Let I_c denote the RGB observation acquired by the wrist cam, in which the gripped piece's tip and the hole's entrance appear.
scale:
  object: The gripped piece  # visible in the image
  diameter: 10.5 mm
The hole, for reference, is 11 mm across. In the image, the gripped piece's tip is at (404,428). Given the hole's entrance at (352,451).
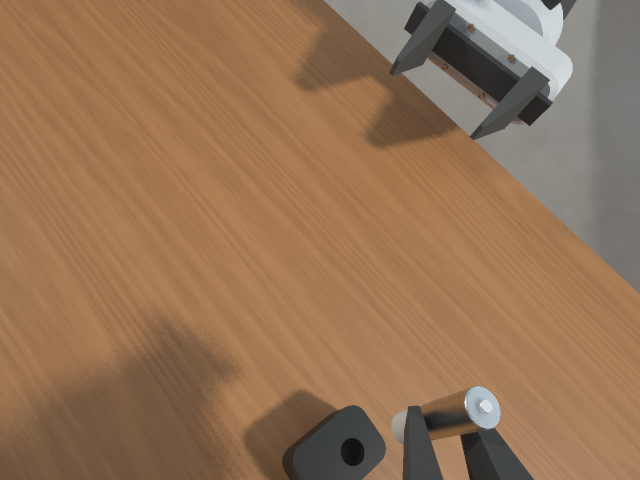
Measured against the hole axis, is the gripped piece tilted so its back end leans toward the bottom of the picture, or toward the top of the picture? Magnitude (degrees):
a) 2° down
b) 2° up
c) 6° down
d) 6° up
b

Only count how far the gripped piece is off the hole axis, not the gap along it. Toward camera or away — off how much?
3 mm away from the camera.

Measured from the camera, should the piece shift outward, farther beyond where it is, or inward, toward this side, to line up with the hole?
Inward

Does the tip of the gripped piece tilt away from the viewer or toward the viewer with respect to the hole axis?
toward

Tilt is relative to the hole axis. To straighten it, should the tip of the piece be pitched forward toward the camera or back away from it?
The tip should be pitched back away from the camera.
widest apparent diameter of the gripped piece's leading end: 33 px
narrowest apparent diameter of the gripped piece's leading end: 26 px
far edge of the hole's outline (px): (364,449)
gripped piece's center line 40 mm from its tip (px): (474,409)
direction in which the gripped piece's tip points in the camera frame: [-0.29, 0.50, 0.82]
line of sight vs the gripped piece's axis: 28°
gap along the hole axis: 48 mm
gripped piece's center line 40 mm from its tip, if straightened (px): (471,414)
